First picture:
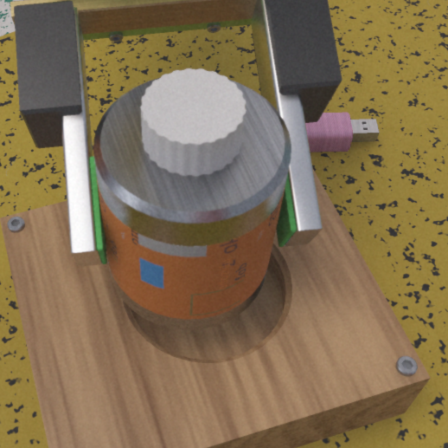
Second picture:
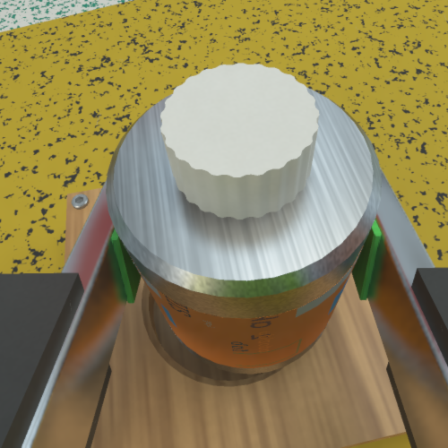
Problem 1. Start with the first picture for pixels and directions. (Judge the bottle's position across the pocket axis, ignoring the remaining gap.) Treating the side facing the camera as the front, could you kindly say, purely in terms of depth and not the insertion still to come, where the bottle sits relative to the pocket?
Behind it

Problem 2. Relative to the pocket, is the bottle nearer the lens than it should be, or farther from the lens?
Farther

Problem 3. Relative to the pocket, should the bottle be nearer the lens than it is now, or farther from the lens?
Nearer

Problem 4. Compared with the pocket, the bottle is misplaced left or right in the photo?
Left

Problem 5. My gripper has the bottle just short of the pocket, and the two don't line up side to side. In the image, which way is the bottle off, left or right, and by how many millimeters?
Left, 6.6 mm
